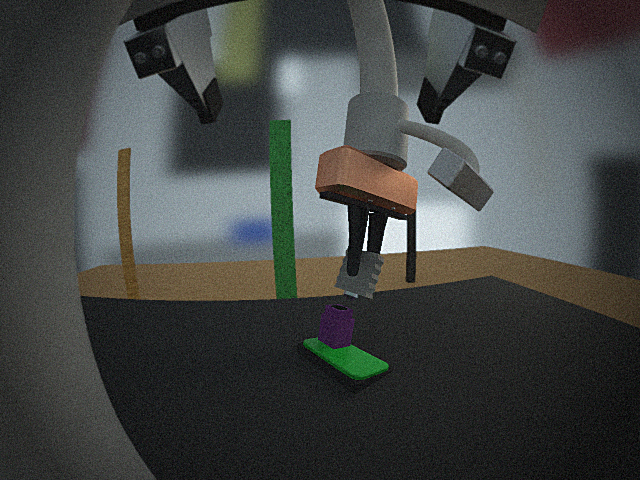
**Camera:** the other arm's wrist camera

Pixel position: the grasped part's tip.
[350, 300]

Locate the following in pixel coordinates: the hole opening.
[339, 307]

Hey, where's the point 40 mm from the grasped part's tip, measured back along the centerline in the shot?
[362, 262]

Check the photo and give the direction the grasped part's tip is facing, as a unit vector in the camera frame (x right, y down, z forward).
[-0.32, 0.93, -0.15]

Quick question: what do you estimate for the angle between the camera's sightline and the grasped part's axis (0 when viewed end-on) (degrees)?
88.0°

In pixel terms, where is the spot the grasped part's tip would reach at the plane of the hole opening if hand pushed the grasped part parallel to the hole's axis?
[349, 306]

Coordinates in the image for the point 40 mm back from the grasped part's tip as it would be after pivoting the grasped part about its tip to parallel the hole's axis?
[356, 260]

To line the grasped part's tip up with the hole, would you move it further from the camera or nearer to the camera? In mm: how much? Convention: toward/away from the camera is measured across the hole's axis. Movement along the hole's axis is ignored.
Can't tell exactly from this view: probably between 16 mm nearer and 1 mm further. A closer look or another angle would help.

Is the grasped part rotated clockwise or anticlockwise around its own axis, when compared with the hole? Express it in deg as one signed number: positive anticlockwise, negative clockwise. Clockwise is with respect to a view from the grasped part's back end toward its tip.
+16.0

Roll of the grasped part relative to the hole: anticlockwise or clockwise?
Anticlockwise

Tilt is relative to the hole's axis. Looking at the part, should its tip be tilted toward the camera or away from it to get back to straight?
away

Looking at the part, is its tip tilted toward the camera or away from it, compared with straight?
toward

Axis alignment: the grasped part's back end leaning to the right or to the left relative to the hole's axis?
Right

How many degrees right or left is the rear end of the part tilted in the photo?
10.2° right.

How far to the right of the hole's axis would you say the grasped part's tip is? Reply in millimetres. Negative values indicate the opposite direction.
+9

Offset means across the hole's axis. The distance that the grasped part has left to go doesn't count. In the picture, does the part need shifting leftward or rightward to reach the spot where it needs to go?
It needs shifting leftward.

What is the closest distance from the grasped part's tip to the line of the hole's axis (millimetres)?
12 mm
